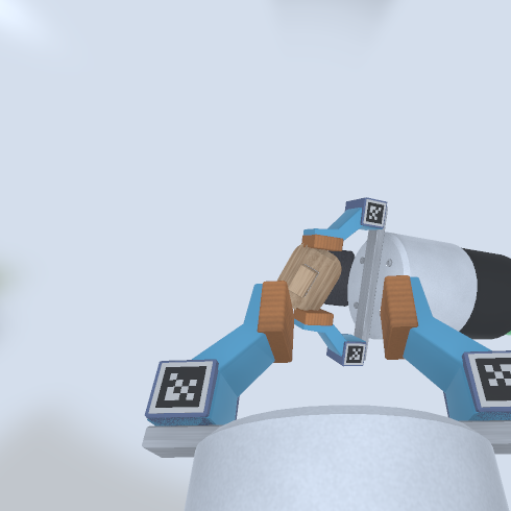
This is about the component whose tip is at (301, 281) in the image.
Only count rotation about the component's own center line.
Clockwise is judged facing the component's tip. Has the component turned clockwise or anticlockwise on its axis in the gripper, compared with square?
clockwise

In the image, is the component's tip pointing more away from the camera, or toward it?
toward

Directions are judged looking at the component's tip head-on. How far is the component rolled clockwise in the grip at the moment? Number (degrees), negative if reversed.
24
